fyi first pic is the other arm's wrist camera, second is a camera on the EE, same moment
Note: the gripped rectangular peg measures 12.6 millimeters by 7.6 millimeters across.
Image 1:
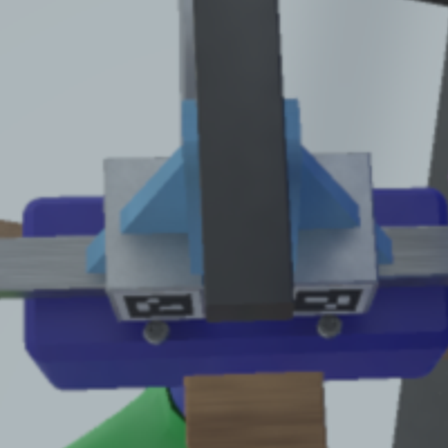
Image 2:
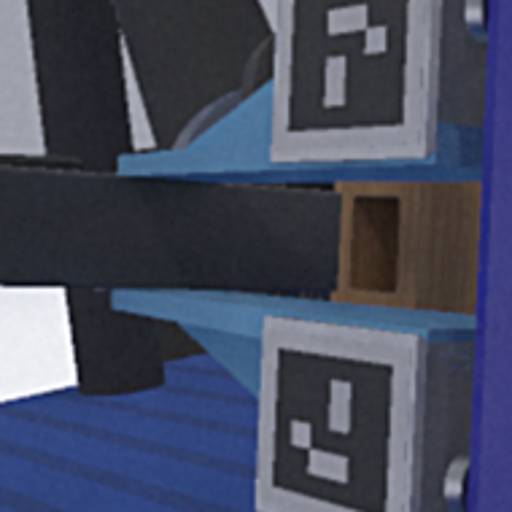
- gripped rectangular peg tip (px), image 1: (249, 312)
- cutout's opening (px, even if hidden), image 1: (253, 386)
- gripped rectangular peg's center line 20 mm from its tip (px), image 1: (243, 179)
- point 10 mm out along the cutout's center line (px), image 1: (250, 317)
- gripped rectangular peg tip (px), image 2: (316, 241)
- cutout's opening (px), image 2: (374, 244)
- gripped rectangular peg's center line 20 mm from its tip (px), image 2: (198, 235)
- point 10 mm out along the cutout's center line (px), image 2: (321, 241)
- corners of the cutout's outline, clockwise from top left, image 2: (352, 195), (400, 195), (396, 294), (348, 290)
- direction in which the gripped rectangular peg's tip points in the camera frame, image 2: [0.86, 0.04, 0.51]
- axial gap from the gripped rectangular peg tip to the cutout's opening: 10.8 mm
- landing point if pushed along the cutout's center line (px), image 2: (374, 244)
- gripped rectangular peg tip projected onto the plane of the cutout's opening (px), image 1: (253, 386)
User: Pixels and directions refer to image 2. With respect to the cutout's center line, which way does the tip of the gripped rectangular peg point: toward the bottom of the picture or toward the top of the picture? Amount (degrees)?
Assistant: 0°
